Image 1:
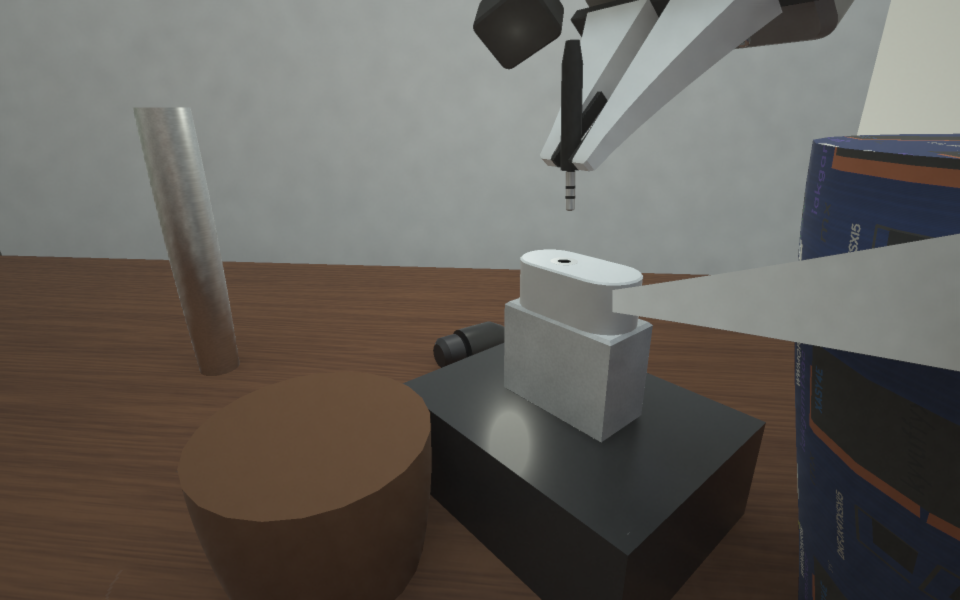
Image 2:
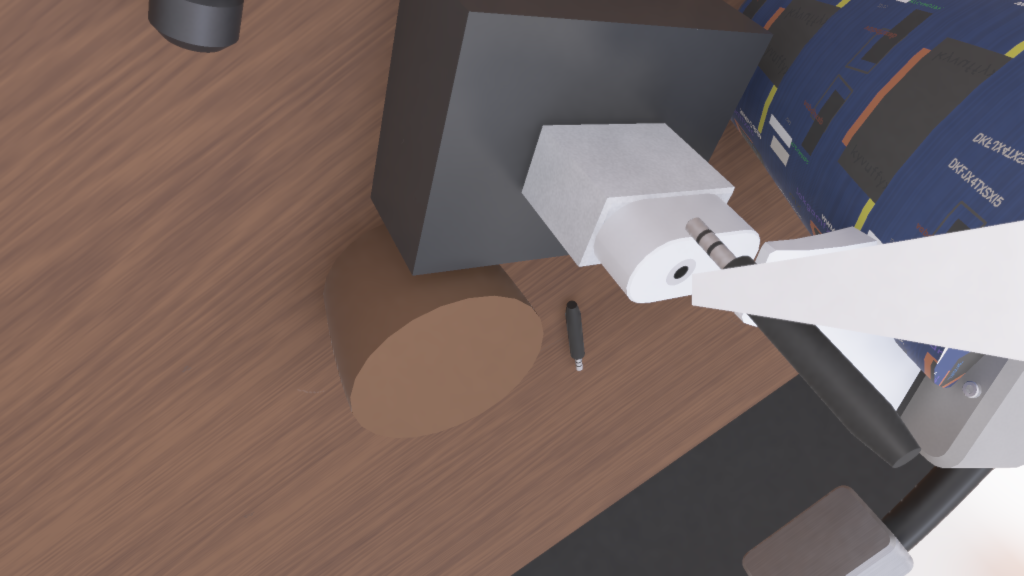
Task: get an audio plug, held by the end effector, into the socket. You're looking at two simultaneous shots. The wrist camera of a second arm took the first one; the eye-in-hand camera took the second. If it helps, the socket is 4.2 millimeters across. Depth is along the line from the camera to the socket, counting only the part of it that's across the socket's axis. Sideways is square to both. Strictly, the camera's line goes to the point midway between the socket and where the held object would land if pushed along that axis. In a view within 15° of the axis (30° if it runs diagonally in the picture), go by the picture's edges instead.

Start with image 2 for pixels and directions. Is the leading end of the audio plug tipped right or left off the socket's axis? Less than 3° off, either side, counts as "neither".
neither
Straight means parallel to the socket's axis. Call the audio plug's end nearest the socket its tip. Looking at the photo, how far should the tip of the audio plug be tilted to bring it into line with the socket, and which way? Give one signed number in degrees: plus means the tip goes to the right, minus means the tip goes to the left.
-1.6°
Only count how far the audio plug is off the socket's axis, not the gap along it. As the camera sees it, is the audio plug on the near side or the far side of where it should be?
the near side
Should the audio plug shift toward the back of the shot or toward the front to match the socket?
Toward the back
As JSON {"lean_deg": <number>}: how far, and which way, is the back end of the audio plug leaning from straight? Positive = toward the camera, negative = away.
{"lean_deg": 3.4}
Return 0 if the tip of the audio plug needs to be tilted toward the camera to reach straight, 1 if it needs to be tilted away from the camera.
0
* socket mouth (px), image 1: (564, 261)
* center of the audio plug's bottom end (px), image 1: (570, 210)
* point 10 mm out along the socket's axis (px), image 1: (566, 229)
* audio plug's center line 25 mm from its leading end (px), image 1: (571, 137)
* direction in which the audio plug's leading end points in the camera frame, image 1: [0.04, 0.95, 0.30]
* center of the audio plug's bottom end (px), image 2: (691, 223)
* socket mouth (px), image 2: (680, 272)
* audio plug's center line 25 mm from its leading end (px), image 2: (774, 312)
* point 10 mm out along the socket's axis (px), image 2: (706, 301)
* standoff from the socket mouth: 10.0 mm
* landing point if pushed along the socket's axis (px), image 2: (661, 192)
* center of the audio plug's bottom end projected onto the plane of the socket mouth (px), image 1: (568, 237)
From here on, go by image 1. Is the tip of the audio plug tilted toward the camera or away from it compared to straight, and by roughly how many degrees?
Toward the camera, 2.9°
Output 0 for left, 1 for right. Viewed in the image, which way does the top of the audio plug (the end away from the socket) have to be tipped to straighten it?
1
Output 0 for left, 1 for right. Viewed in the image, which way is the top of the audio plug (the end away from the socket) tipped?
0
